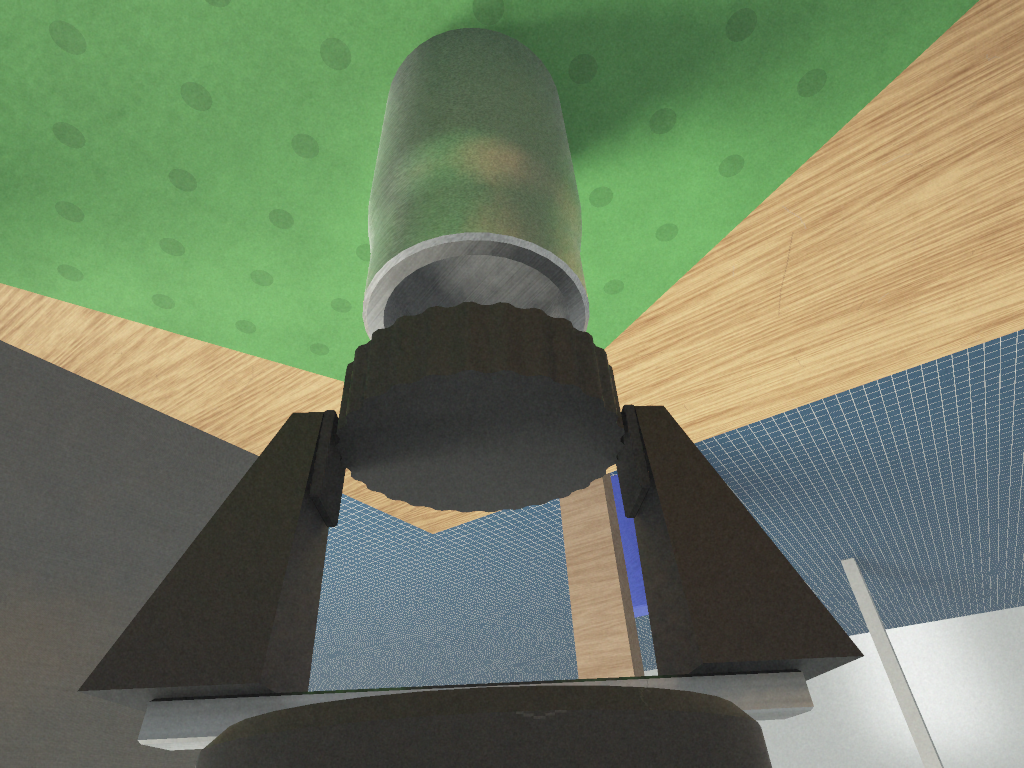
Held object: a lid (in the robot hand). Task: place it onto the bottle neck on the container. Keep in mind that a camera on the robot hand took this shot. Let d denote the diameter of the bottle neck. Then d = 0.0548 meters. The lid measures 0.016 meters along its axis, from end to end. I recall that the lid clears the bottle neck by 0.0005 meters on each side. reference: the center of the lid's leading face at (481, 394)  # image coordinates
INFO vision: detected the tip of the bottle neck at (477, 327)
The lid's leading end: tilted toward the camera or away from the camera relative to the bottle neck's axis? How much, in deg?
Toward, 2°

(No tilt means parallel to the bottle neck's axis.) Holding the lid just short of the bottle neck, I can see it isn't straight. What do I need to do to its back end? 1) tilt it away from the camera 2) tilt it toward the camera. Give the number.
2

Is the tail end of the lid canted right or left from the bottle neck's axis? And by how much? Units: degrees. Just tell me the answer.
0°

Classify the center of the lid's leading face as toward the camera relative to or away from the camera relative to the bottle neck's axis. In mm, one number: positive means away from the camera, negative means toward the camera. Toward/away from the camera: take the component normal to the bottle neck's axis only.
4.6

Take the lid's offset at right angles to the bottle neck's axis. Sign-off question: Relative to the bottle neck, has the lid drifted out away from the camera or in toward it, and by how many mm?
Out away from the camera, 4.6 mm
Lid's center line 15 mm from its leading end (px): (482, 451)
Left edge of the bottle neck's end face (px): (368, 328)
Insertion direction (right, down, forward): [-0.05, -0.79, 0.61]
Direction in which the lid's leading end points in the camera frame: [-0.05, -0.81, 0.58]
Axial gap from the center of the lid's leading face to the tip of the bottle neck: 16.8 mm
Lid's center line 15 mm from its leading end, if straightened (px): (482, 450)
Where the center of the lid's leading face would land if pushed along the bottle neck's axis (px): (480, 340)
